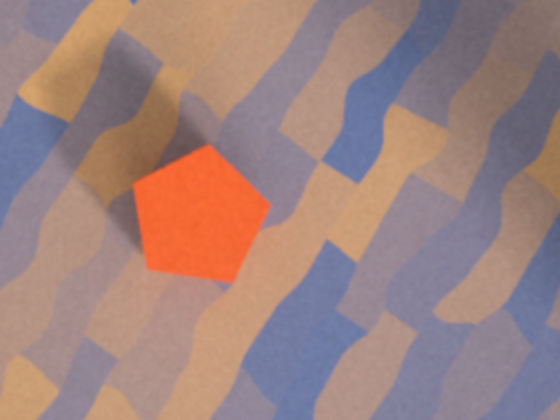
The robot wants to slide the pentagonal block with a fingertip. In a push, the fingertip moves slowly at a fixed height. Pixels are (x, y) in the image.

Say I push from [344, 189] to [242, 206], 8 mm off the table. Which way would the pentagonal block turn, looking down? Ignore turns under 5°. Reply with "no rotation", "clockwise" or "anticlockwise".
no rotation
